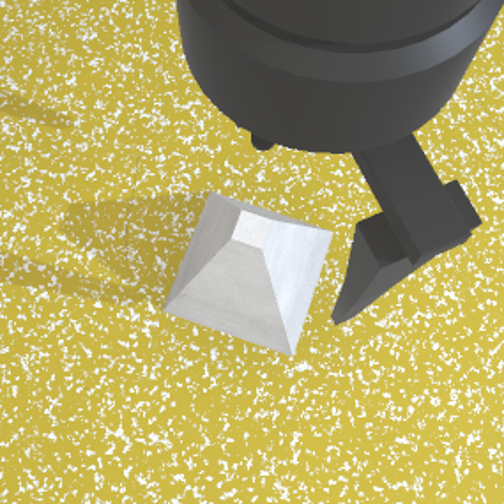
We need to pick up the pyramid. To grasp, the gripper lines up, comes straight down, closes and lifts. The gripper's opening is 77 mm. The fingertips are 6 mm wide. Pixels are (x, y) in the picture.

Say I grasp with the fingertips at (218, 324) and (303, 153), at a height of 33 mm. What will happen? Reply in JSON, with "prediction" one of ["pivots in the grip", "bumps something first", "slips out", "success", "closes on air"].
{"prediction": "success"}
